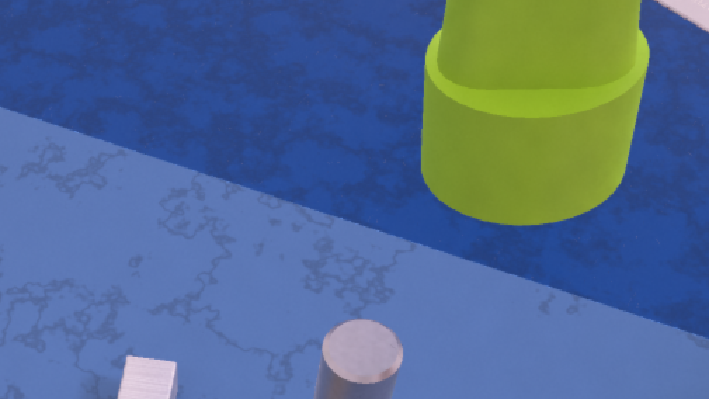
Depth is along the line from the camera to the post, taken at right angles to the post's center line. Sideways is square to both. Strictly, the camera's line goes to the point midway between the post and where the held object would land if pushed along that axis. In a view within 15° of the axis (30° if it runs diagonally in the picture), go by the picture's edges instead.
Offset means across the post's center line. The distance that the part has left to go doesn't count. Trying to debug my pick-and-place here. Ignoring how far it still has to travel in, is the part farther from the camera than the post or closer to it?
Farther
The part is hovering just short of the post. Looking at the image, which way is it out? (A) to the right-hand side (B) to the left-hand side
A
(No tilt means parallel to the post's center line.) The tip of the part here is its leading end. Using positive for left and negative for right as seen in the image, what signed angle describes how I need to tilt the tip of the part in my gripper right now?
9°
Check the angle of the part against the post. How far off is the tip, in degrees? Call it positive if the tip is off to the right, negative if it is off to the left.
+9°
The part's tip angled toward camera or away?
toward
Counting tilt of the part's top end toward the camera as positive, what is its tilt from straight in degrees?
-6°
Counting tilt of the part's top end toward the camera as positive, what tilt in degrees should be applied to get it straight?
6°
